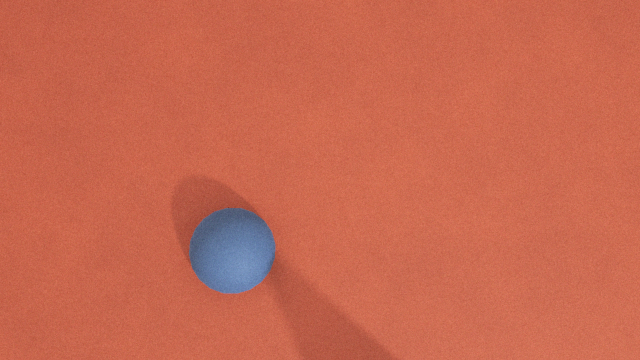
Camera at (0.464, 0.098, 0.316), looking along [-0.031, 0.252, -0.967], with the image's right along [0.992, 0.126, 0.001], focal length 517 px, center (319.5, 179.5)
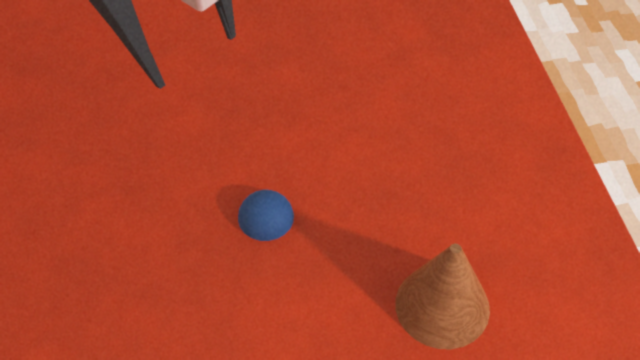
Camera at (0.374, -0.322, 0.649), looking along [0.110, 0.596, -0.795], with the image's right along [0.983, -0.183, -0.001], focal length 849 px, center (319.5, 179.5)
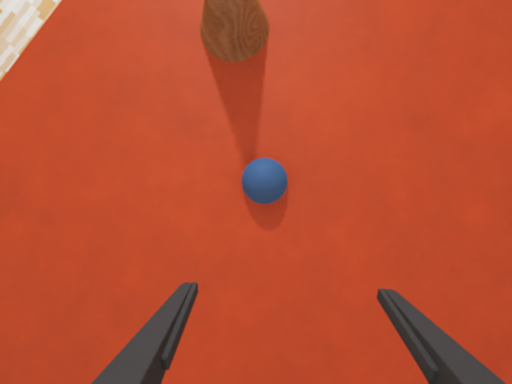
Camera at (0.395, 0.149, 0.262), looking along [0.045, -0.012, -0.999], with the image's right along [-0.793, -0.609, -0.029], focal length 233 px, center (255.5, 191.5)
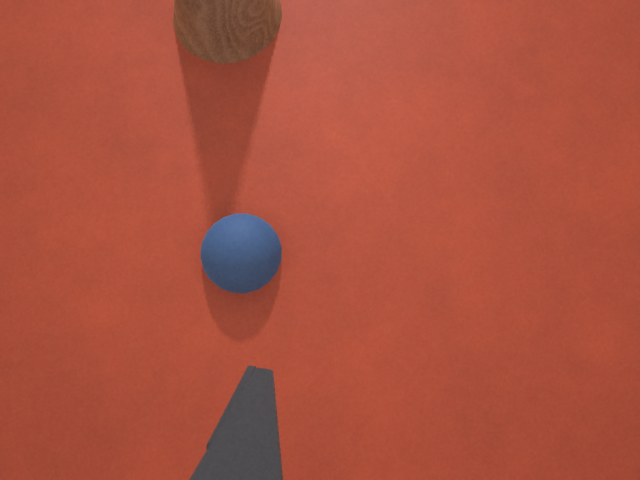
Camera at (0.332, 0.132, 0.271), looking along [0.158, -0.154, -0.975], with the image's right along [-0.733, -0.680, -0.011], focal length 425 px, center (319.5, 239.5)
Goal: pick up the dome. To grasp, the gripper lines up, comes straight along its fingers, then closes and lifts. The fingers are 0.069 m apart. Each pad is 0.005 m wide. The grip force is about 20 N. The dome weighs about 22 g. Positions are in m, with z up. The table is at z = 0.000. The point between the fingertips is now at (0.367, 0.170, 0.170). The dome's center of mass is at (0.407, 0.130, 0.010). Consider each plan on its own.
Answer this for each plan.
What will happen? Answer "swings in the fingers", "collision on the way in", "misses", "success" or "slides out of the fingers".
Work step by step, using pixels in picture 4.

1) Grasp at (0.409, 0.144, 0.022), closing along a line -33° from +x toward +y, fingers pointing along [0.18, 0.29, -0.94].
Open fingertips: (205, 206) and (228, 317)
Their height above the table: 0.022 m
Way in: clear.
The fingers overlap it by 0.003 m from their tips.
They meet a corner or a slope.
That's too steep for friction to hold.
Answer: slides out of the fingers

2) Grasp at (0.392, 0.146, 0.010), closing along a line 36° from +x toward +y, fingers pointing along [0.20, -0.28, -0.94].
Open fingertips: (182, 278) and (292, 291)
Their height above the table: 0.010 m
Way in: clear.
The fingers overlap it by 0.004 m from their tips.
They meet a corner or a slope.
That's too steep for friction to hold.
Answer: slides out of the fingers
